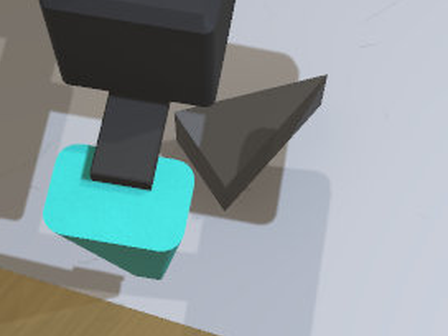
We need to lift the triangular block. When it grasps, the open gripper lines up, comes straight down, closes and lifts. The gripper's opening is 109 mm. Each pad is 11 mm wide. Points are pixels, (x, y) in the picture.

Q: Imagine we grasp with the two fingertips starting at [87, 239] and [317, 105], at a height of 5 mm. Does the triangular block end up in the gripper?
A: No.
